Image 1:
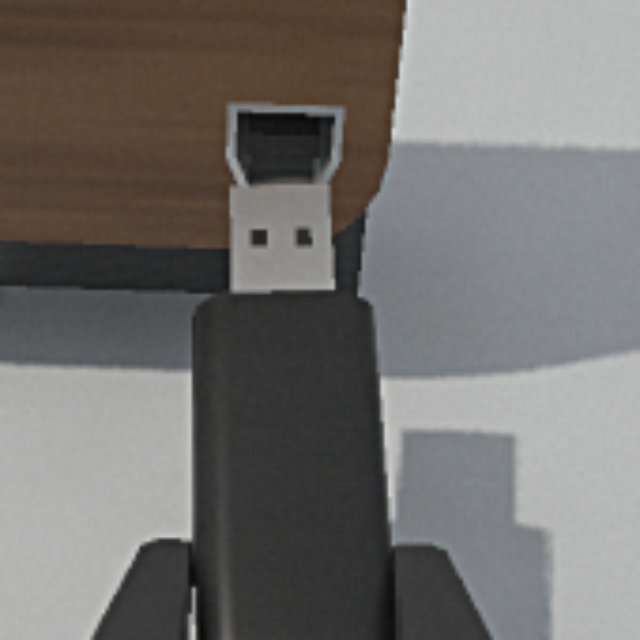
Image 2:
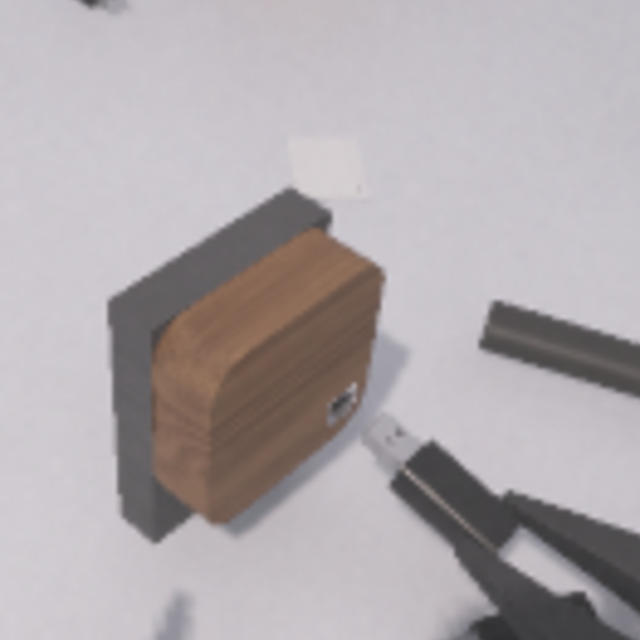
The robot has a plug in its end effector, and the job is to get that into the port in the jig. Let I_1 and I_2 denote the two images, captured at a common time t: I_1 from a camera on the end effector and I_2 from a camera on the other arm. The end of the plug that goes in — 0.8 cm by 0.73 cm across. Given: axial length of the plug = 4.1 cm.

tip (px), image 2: (371, 428)
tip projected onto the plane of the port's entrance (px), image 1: (278, 147)
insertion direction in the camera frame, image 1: [0.03, -0.70, 0.71]
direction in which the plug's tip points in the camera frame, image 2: [-0.71, -0.66, 0.24]
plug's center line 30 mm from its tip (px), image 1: (290, 529)
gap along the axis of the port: 9.6 mm
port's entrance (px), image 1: (283, 150)
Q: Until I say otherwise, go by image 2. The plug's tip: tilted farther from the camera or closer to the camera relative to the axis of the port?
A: closer
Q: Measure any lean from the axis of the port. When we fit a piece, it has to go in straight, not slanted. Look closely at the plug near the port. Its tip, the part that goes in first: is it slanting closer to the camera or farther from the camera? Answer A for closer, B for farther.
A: A
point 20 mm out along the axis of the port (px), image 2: (406, 452)
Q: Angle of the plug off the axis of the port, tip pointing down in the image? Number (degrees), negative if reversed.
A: -6
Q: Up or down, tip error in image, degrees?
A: Up 6°
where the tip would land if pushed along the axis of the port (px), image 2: (340, 406)
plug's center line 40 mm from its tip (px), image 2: (498, 542)
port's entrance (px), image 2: (341, 406)
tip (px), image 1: (278, 212)
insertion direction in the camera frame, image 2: [-0.71, -0.54, 0.46]
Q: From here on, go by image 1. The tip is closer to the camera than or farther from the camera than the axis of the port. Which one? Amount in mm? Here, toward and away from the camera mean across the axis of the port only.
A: closer, 0.4 mm
